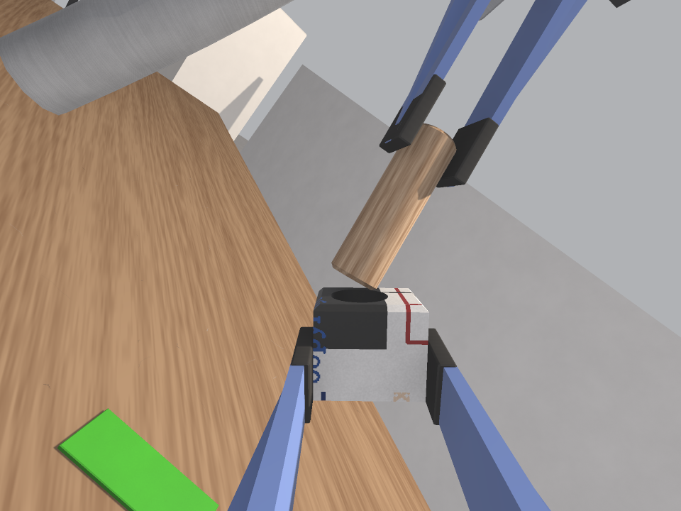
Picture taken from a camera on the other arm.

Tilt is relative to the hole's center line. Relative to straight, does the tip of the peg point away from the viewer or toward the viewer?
toward
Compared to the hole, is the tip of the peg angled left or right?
Left.
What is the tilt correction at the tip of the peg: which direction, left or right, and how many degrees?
Right, 29°
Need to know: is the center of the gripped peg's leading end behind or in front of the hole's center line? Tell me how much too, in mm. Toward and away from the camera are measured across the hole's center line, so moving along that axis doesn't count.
9.1 mm behind
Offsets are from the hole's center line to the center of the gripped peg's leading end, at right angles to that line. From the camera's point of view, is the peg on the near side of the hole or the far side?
The far side.
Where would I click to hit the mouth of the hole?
[359, 295]
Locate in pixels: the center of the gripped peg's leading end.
[351, 278]
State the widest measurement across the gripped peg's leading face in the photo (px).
45
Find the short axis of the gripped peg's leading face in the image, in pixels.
1
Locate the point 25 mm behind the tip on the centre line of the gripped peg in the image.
[382, 226]
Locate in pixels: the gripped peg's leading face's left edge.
[332, 267]
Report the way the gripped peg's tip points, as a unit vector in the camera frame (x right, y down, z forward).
[-0.50, 0.86, -0.02]
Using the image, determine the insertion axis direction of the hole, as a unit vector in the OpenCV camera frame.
[-0.01, 0.99, 0.12]
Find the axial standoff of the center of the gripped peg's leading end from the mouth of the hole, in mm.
4.8
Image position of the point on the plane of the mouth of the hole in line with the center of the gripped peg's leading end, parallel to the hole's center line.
[351, 290]
